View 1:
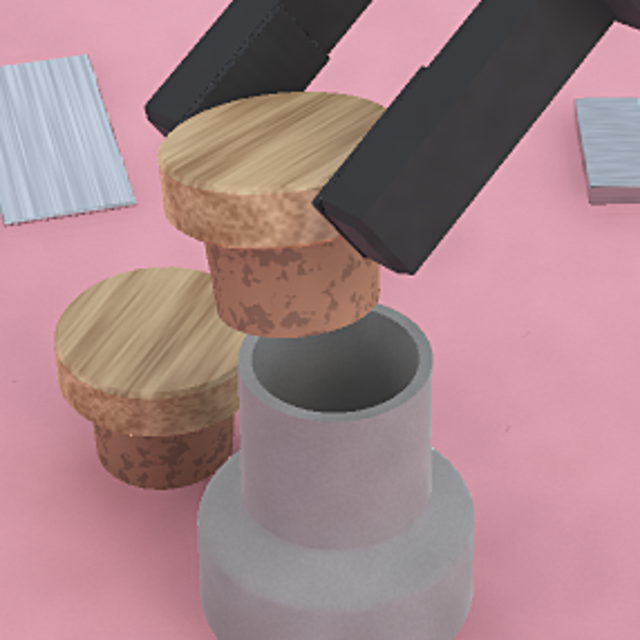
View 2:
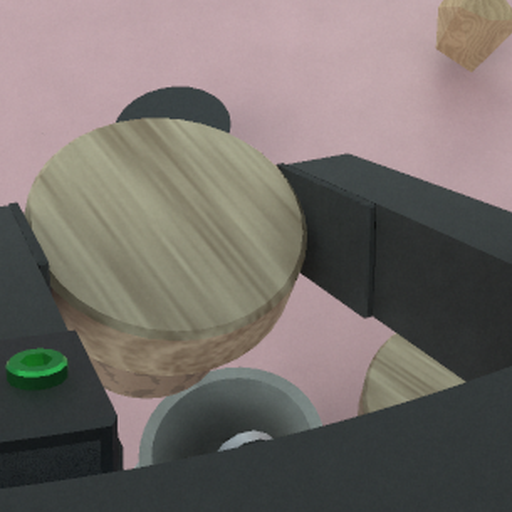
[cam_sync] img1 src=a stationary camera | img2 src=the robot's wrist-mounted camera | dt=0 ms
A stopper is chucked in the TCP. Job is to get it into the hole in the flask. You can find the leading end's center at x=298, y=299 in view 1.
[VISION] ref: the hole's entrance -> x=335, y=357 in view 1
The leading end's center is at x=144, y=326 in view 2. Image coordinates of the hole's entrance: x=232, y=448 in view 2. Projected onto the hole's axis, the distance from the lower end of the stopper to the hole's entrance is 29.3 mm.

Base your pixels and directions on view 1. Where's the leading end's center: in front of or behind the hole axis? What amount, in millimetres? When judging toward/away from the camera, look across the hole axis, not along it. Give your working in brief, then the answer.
View 1: leading end at x=298, y=299, hole at x=335, y=357
View 2: leading end at x=144, y=326, hole at x=232, y=448
Let g be the gap along the axis, d the offset away from view 1's camera, and s the offset to the right in view 1
s ≈ -6.9 mm
In view 1 it looks 10.6 mm out along the axis: 0.77 g + 0.63 d + 0.01 s = 10.6
In view 2 it looks -15.9 mm across the axis (right is positive): 0.95 d - 0.32 s = -15.9
Solving: g = 29.5 mm, d = -19.1 mm
Answer: in front, 19.1 mm

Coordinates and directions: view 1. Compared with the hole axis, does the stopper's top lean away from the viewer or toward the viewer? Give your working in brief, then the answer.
If it were straight, the stopper would be seen about 52° from end-on
It's seen about 64° from end-on
Its top leans 64 - 52 = 12° away from the viewer, so its leading end points toward the viewer
Answer: away

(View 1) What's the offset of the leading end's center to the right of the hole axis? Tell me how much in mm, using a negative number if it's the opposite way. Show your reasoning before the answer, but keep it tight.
Leading end at x=298, y=299, hole at x=335, y=357
Gap along the axis ≈ 29.3 mm
Pushed straight in, it lands at x=300, y=422
Its miss has a component of 35.8 px to the left
Scale that way ≈ 5.2 px/mm
Offset = 35.8 / 5.2 = 6.9 mm
Answer: -6.9

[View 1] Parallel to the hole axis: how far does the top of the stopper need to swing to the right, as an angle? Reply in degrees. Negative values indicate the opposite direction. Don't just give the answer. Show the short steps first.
Leading end at x=298, y=299
30 mm back along its center line: x=282, y=150
If it were straight, that would be at x=296, y=166
The difference has a component of 14.5 px to the left
At about 5.59 px/mm, that's 14.5 / 5.59 = 2.6 mm
Its top leans asin(2.6 / 30) = 5° that way, so its leading end points to the right
Answer: +5
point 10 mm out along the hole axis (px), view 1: x=335, y=317
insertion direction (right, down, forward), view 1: [-0.01, 0.86, 0.51]
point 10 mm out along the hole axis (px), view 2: x=232, y=428
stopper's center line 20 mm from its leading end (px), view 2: x=158, y=262
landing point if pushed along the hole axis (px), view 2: x=157, y=398

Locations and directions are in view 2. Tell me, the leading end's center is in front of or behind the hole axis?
behind

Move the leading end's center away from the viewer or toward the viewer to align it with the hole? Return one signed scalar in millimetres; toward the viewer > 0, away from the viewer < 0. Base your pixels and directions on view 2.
+14.1

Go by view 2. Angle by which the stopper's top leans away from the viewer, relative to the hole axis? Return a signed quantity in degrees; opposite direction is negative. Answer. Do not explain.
0
